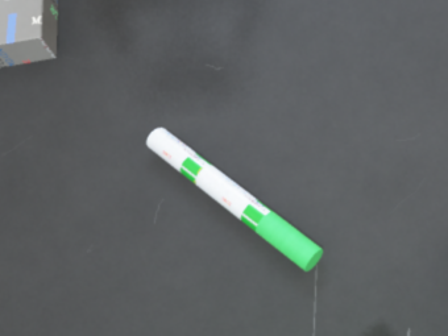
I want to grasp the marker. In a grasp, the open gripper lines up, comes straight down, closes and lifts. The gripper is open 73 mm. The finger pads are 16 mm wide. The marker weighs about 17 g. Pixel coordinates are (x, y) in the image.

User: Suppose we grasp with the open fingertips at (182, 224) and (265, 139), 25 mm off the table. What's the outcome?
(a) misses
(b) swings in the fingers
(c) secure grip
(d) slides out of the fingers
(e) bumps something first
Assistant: a
